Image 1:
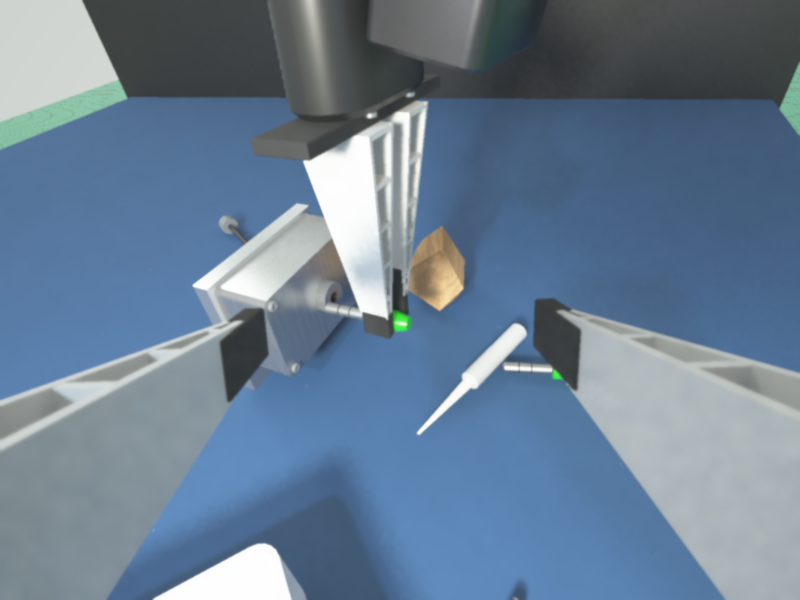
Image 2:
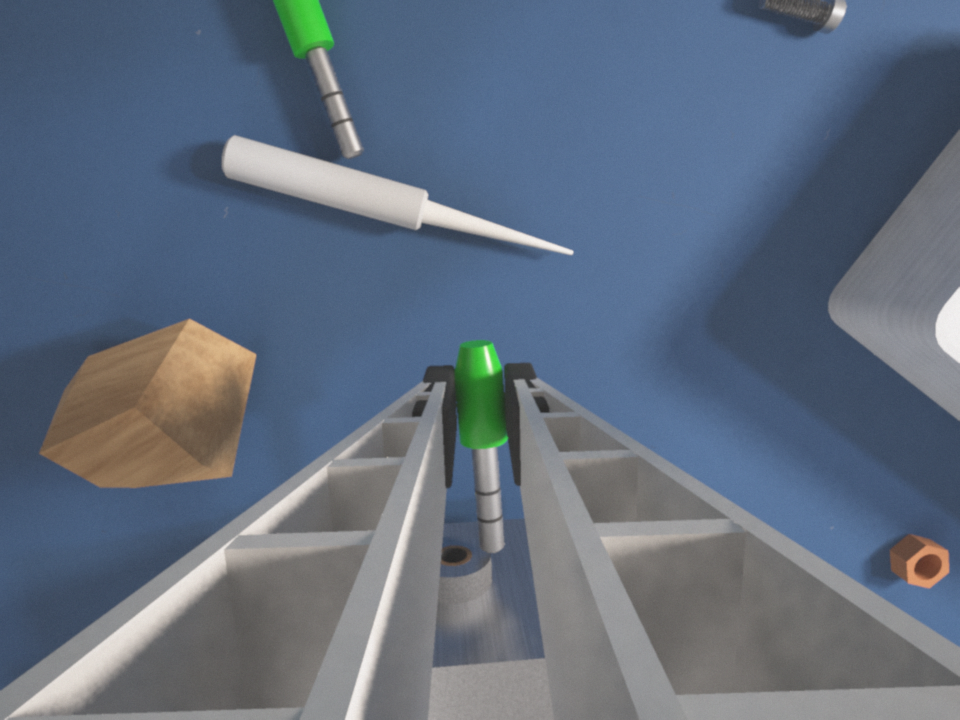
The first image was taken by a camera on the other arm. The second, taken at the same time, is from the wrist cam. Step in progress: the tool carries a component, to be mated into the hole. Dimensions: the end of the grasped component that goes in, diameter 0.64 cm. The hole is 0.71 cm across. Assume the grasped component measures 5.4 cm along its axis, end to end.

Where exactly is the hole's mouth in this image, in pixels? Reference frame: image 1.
[333, 297]

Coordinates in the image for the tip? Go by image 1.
[327, 307]

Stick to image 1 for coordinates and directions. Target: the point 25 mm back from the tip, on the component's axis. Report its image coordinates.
[363, 314]

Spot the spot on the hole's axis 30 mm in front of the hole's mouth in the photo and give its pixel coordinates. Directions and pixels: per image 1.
[375, 308]

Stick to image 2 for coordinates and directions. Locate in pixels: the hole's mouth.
[453, 555]

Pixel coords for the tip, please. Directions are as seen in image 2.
[492, 548]

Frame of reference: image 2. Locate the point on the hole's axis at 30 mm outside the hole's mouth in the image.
[448, 445]

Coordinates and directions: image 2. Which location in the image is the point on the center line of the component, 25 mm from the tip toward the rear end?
[485, 458]

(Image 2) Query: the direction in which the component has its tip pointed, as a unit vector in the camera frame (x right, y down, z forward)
[0.08, 0.96, 0.26]

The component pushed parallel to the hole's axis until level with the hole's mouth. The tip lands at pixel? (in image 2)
[492, 553]

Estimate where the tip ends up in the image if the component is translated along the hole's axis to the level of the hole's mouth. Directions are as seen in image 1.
[324, 306]

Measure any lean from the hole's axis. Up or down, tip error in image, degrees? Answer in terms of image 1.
Down 3°

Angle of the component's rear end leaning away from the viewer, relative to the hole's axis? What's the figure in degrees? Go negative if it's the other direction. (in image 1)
+1

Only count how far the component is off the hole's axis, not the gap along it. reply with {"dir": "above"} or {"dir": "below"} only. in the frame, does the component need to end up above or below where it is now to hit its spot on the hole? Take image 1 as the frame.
{"dir": "above"}

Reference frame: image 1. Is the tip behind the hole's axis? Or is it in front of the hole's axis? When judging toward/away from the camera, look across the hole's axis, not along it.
In front

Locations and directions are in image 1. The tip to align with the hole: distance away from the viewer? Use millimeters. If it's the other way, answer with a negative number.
+7.3

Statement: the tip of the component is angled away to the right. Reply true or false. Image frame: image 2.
true
